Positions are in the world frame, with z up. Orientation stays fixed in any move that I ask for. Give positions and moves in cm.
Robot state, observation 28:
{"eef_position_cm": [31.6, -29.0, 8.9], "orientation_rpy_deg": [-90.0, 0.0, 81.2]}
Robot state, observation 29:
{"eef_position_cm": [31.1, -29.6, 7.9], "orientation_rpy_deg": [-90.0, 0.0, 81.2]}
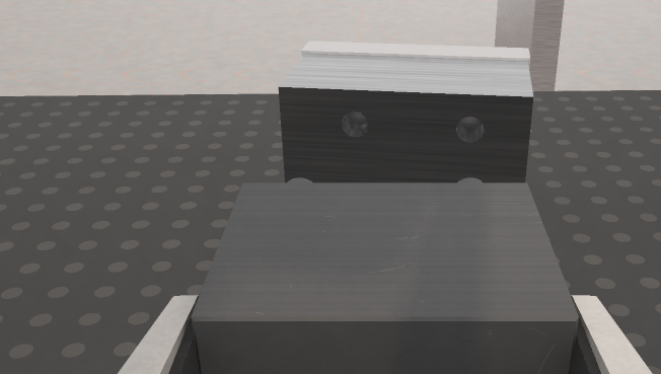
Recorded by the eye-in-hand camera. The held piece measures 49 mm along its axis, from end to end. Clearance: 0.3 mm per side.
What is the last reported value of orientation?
[-90.0, 0.0, 81.2]
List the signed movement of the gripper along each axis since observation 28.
[-0.5, -0.6, -1.0]
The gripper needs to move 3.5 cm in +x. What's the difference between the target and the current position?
[3.5, 0.0, 0.0]
